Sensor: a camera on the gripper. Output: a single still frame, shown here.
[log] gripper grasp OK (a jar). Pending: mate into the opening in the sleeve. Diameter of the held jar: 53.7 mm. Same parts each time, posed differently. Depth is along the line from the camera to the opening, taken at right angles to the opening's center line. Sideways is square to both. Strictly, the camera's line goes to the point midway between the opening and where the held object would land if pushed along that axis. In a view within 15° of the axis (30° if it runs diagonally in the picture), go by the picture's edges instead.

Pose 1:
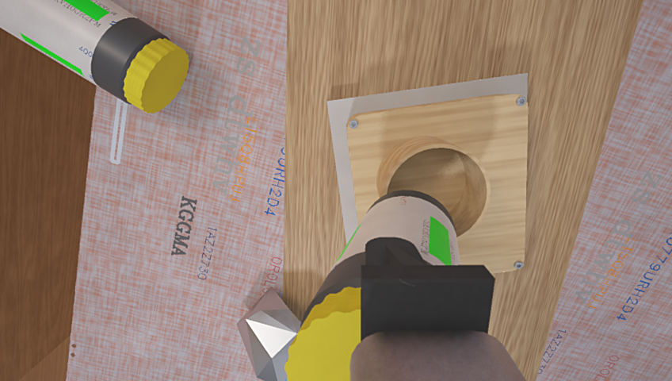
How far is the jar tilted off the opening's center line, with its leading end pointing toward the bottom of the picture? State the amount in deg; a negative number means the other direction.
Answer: +1

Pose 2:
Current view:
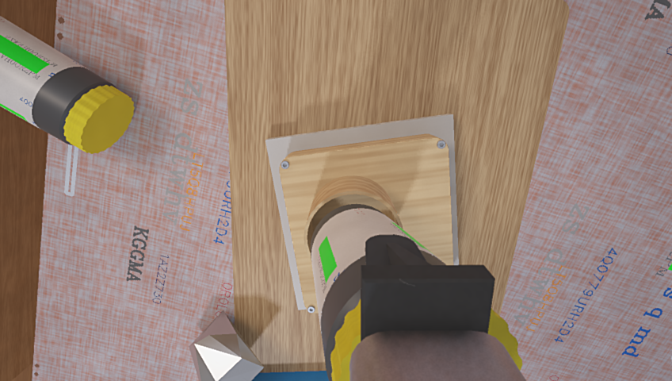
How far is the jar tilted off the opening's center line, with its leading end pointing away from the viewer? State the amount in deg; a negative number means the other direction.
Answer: +7

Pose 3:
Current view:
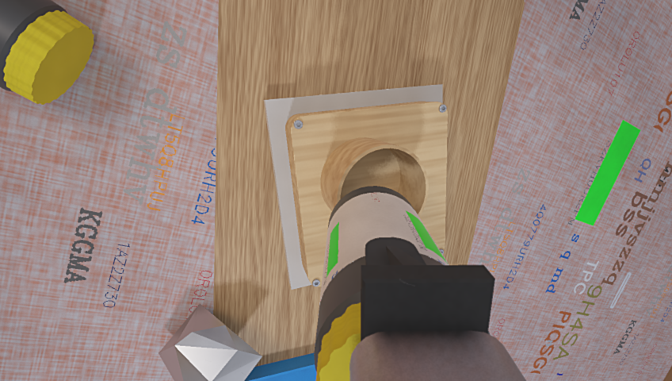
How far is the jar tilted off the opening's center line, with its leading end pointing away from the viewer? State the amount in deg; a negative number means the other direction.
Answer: +14
